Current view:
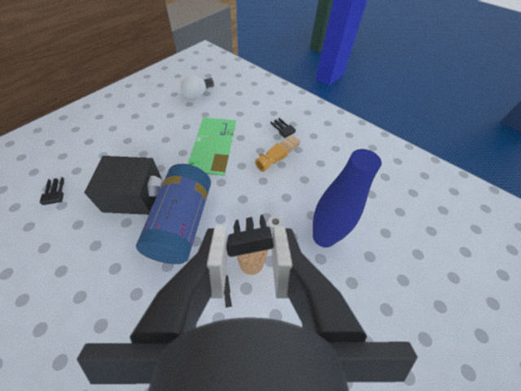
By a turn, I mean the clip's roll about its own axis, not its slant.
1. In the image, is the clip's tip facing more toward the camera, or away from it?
away

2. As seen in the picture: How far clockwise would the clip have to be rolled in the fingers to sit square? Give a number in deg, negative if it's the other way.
12
